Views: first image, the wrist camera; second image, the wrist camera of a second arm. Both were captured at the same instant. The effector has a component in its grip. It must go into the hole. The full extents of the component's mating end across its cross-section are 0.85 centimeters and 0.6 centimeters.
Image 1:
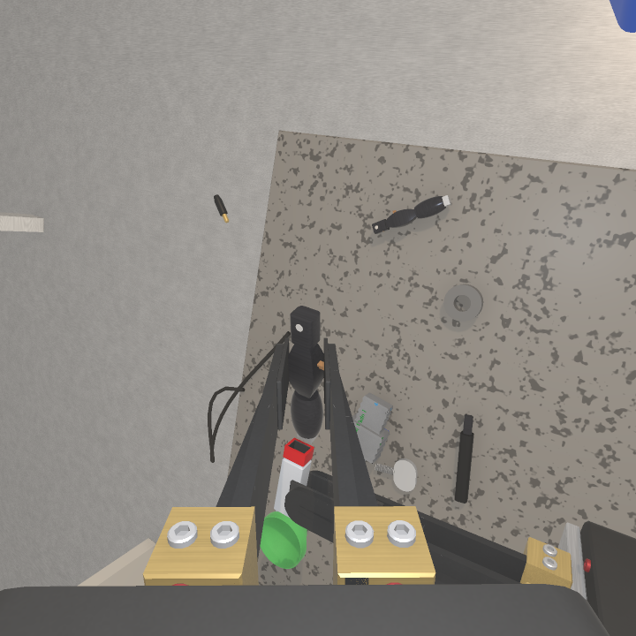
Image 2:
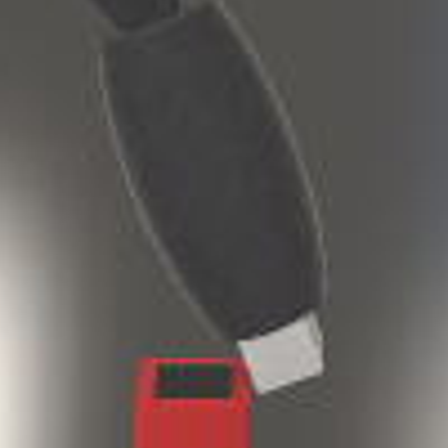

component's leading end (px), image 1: (307, 436)
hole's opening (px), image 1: (299, 446)
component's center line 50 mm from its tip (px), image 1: (306, 364)
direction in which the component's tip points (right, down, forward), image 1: [-0.01, 0.80, 0.59]
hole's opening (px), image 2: (195, 381)
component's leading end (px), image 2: (291, 366)
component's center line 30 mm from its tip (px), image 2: (164, 40)
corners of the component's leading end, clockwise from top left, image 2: (261, 361), (321, 340), (323, 371), (260, 393)
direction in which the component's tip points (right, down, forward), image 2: [0.35, 0.87, 0.34]
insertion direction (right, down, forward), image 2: [0.00, 0.93, 0.36]
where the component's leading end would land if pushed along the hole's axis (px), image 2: (291, 379)
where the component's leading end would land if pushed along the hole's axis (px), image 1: (306, 438)
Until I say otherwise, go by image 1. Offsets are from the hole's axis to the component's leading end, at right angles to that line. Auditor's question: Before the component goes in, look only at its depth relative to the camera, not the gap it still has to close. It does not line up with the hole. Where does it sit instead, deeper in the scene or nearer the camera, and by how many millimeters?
Deeper in the scene, 7.8 mm
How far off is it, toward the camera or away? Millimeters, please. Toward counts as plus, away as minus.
-7.8 mm
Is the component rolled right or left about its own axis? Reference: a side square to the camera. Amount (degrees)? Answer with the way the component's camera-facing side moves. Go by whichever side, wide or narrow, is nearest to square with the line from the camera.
left, 33 degrees
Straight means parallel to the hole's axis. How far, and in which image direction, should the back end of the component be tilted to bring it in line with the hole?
8° to the right
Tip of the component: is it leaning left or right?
Right.
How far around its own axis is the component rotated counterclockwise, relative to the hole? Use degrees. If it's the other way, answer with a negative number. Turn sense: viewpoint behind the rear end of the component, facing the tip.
-1
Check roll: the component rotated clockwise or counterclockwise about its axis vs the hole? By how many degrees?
clockwise, 1 degree
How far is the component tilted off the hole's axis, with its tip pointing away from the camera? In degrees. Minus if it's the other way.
19
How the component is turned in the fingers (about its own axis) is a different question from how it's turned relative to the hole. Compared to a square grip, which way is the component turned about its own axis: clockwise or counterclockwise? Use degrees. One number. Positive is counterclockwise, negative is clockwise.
-31
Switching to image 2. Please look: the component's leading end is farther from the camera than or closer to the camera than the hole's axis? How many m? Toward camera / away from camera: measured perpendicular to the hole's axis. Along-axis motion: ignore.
farther, 0.0005 m
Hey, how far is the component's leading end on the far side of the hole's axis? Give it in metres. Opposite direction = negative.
0.0005
